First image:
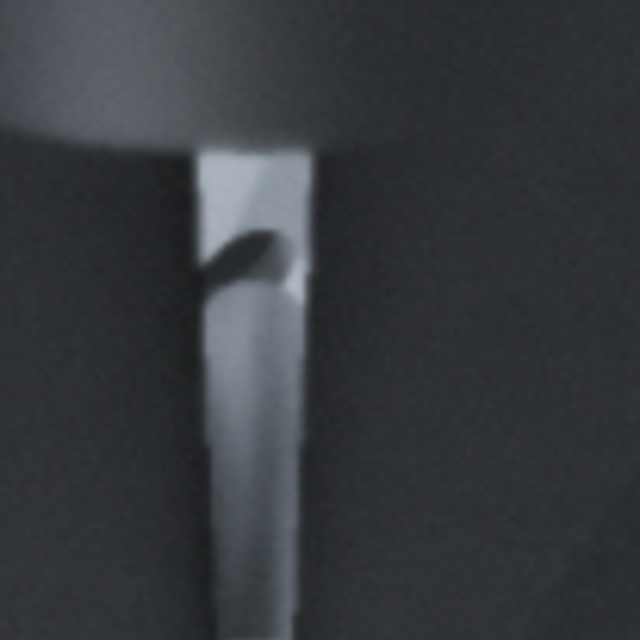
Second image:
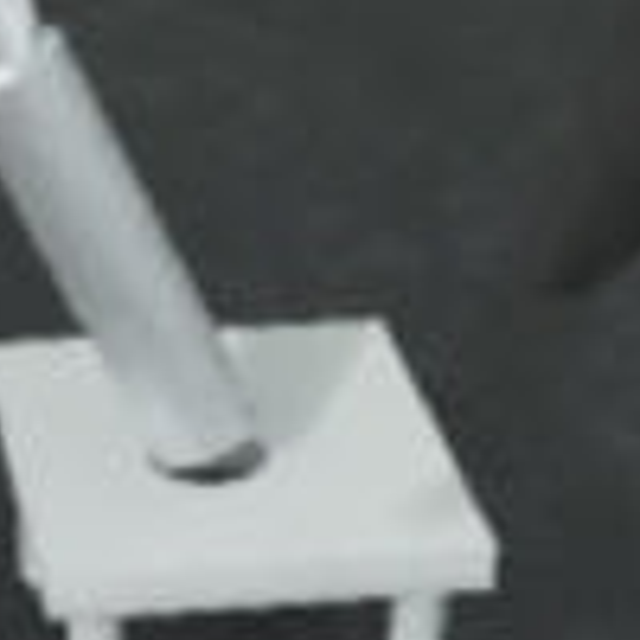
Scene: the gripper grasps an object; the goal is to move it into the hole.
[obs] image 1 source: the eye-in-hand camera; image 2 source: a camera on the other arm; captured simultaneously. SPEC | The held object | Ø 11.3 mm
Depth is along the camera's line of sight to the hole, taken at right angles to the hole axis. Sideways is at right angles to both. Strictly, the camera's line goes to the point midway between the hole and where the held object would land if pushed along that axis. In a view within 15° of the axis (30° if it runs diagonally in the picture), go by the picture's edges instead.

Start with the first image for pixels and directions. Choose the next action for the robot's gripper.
Swing the object's back end 24 degrees to the right and 11 degrees further from the camera, pivoting on its leading end. Shift the object 1.0 mm to the right and 2.0 mm nearer to the camera. Then push it straight in.
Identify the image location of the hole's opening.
(244, 275)
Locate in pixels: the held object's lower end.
(255, 310)
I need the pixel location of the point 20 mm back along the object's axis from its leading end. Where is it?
(255, 460)
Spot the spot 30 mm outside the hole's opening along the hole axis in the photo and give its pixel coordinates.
(369, 483)
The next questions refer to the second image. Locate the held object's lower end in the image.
(209, 439)
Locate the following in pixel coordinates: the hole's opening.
(207, 455)
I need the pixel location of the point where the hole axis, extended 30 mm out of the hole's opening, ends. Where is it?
(214, 184)
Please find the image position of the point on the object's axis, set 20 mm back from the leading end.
(123, 279)
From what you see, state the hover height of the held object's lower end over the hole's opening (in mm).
3.1
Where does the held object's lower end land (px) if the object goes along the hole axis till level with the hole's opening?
(208, 466)
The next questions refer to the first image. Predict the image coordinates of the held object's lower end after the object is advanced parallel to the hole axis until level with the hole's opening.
(242, 290)
